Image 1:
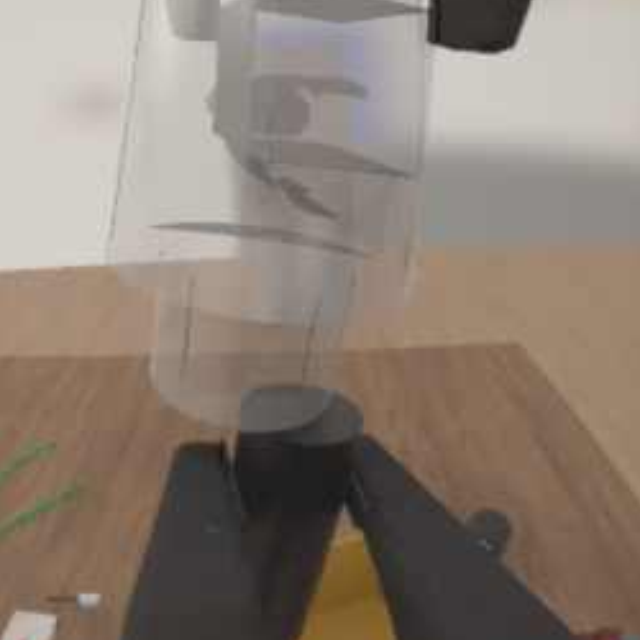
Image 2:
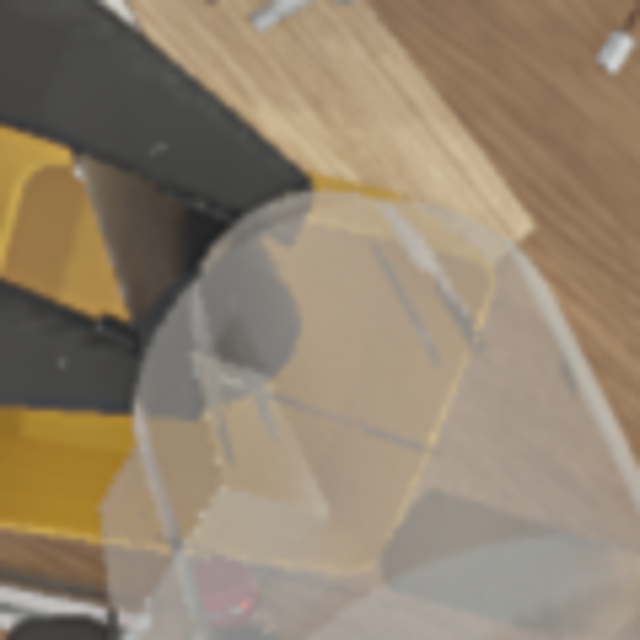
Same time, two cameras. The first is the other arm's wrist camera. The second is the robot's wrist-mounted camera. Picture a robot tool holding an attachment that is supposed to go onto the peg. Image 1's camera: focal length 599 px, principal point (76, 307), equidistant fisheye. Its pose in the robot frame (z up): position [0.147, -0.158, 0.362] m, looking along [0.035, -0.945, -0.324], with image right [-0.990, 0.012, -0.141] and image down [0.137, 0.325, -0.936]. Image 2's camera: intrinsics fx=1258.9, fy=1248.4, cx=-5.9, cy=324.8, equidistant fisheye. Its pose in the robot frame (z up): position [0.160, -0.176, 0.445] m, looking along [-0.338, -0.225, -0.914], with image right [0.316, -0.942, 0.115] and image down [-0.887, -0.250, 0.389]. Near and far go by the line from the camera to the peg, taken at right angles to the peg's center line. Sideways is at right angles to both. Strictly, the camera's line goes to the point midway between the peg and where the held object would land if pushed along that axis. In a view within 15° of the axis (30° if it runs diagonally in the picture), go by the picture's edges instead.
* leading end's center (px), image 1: (240, 381)
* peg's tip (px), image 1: (302, 411)
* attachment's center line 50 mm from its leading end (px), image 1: (278, 64)
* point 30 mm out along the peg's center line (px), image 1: (328, 218)
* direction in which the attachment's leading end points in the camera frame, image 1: [-0.03, 0.92, 0.38]
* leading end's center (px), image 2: (314, 303)
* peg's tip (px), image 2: (220, 335)
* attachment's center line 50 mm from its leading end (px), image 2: (433, 592)
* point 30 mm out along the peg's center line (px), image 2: (285, 490)
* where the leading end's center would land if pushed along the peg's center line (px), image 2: (311, 298)
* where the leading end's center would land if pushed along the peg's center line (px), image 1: (239, 388)
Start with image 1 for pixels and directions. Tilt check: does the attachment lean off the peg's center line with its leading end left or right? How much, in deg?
left, 3°
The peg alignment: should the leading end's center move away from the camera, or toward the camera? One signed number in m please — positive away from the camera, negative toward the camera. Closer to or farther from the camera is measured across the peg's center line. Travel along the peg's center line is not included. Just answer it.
-0.0051
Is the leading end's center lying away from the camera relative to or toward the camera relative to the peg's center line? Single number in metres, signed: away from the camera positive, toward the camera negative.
0.0051
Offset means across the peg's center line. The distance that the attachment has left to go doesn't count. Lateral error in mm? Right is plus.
-10.6 mm
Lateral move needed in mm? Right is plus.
10.6 mm
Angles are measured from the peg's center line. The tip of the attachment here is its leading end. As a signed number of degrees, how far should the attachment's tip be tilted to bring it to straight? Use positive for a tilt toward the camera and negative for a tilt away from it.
+3°
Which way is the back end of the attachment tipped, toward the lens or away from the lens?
Toward the lens
